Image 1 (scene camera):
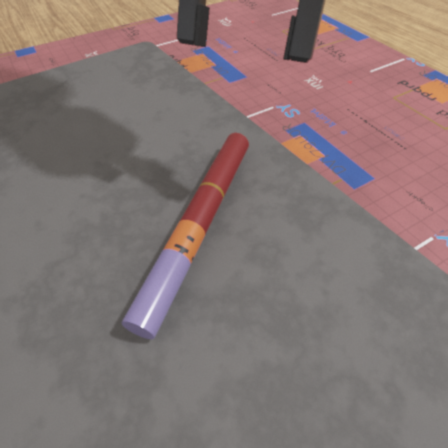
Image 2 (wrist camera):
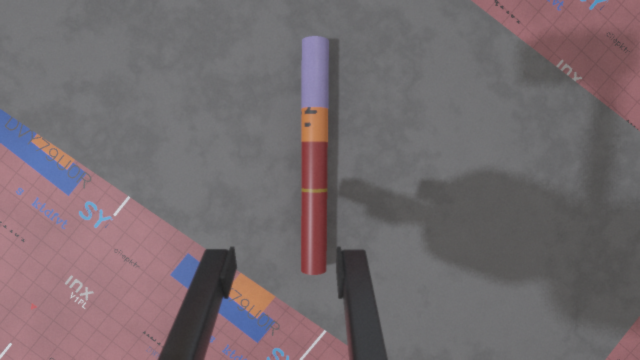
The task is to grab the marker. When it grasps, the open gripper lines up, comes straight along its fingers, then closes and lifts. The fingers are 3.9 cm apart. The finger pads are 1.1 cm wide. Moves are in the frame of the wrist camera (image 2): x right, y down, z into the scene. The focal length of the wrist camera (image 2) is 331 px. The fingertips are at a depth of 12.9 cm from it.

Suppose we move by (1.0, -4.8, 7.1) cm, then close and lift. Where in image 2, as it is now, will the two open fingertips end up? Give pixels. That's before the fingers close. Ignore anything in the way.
(282, 150) and (346, 151)

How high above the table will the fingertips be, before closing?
1.0 cm

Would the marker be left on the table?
No

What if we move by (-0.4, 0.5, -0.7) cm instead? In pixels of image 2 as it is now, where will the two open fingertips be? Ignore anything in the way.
(219, 274) and (325, 274)

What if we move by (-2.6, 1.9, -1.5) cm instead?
(149, 321) and (263, 321)

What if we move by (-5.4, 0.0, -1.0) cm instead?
(79, 262) and (189, 262)

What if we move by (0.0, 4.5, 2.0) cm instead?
(247, 345) and (334, 344)

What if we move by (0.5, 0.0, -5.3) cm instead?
(201, 309) and (370, 309)

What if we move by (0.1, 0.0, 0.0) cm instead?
(238, 256) and (338, 256)
